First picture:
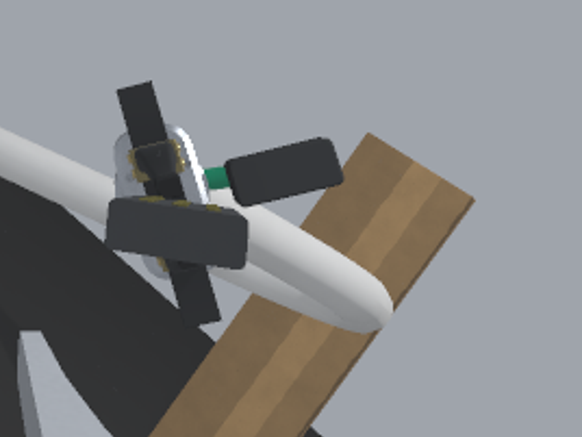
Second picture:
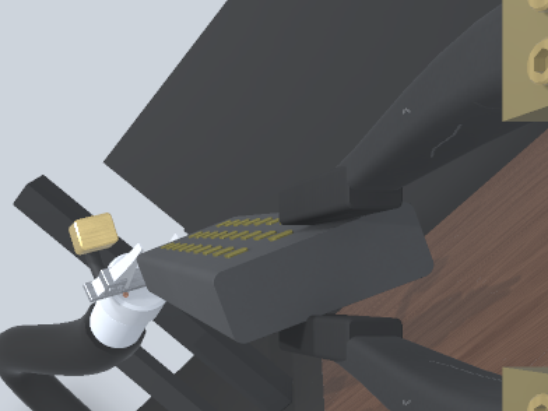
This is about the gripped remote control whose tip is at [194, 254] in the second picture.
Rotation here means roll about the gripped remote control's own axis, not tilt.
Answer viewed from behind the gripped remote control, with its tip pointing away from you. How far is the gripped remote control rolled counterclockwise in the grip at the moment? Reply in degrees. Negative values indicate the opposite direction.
22
